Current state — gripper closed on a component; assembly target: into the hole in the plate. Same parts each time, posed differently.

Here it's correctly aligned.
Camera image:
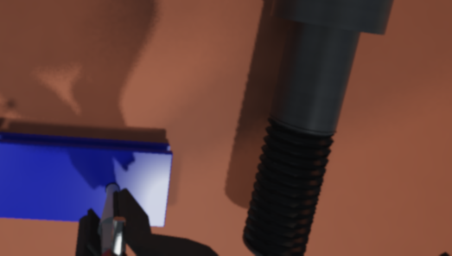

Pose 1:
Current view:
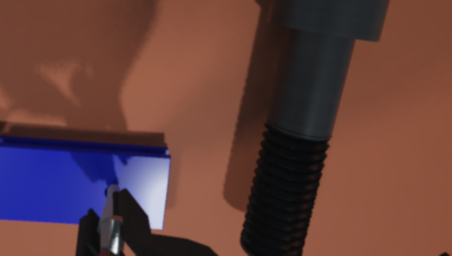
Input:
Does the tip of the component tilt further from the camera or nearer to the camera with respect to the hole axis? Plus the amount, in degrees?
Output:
0°
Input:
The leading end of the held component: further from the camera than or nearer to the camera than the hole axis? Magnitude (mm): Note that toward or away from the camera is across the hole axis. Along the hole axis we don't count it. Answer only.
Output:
nearer, 2.0 mm
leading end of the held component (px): (114, 190)

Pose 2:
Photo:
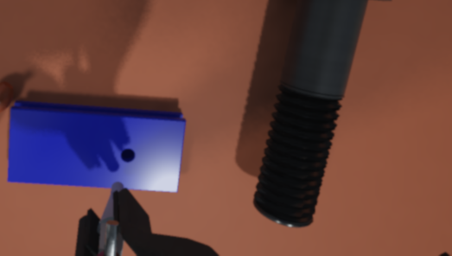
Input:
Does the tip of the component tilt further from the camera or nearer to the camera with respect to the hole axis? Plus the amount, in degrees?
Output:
nearer, 2°
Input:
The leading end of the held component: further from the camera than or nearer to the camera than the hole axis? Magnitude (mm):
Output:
further, 7.7 mm
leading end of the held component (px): (117, 187)
